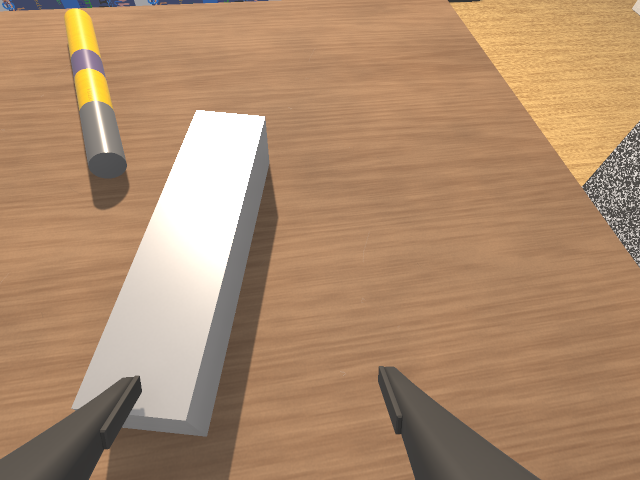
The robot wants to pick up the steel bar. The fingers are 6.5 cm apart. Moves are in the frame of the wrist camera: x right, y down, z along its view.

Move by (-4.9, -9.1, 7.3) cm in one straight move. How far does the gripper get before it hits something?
About 3.4 cm

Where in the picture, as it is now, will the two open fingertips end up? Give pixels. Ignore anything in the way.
(106, 126) and (250, 126)

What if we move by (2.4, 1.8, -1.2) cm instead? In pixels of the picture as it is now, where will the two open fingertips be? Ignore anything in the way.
(218, 476) and (481, 462)
